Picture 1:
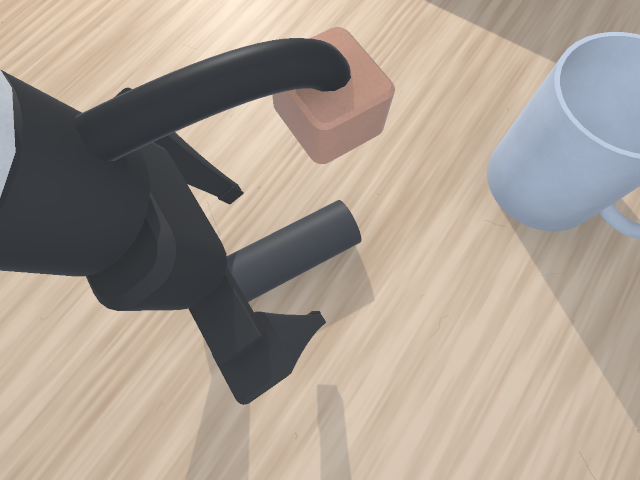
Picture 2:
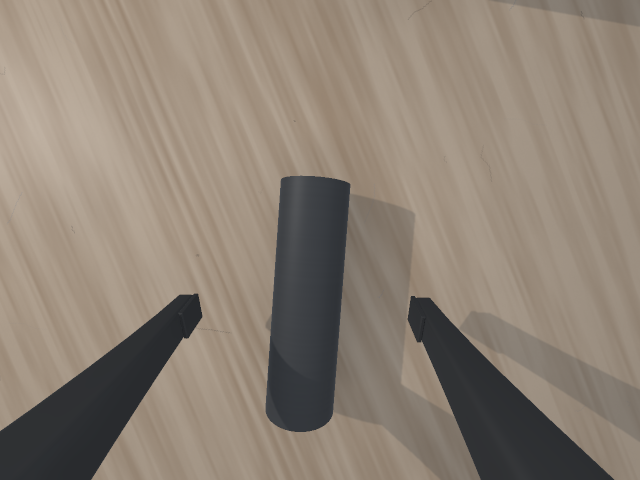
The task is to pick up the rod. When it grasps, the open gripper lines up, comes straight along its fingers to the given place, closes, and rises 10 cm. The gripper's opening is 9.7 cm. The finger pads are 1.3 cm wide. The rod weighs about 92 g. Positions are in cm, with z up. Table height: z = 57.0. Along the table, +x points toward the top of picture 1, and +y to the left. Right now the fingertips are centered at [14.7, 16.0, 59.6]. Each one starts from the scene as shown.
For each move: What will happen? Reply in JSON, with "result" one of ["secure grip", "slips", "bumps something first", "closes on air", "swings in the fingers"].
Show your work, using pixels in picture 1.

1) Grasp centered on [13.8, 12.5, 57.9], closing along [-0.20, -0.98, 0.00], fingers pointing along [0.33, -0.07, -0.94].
Open fingertips: [257, 261] and [394, 289]
Their height above the table: 0.9 cm
Way in: a finger hits the rod at [242, 272].
Answer: {"result": "bumps something first"}

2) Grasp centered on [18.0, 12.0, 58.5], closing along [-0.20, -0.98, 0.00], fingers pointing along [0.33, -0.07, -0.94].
Open fingertips: [265, 204] and [398, 229]
Their height above the table: 1.5 cm
Way in: clear.
The fingers overlap it by 2.3 cm from their tips.
They meet a corner or a slope.
That's too steep for friction to hold.
Answer: {"result": "slips"}
